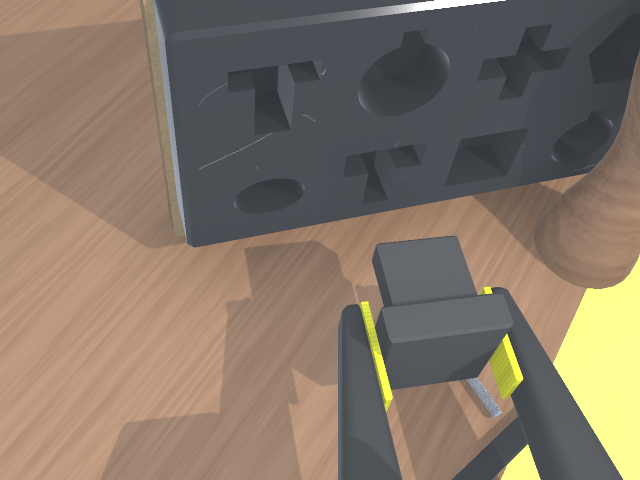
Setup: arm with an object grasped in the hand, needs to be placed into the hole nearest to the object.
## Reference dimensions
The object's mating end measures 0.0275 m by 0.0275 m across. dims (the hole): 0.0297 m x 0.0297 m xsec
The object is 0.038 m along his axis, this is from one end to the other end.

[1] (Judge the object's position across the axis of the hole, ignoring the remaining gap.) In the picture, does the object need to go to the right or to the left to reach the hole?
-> It needs to go to the right.
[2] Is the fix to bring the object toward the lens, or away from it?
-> Toward the lens, 5.3 mm.
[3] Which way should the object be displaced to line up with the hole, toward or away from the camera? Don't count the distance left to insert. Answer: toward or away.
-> toward
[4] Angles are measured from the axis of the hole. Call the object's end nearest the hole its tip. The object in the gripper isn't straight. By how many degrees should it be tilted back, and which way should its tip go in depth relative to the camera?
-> 1.8°, tip toward the camera
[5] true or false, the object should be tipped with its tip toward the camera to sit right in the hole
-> true
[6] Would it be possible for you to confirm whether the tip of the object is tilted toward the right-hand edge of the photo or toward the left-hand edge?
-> It is tilted toward the right-hand edge.
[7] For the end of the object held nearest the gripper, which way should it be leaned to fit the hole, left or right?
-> right
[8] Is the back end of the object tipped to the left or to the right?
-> left
